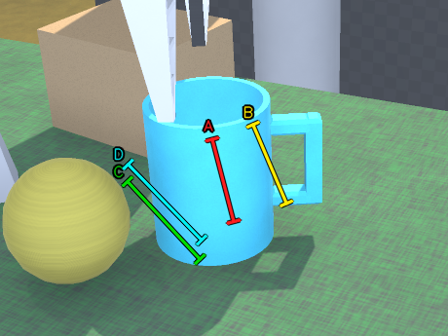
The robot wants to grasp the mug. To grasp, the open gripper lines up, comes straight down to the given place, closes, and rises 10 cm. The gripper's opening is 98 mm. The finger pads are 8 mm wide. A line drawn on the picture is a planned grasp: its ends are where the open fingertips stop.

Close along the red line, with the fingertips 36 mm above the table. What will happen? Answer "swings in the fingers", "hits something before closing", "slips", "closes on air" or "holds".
holds
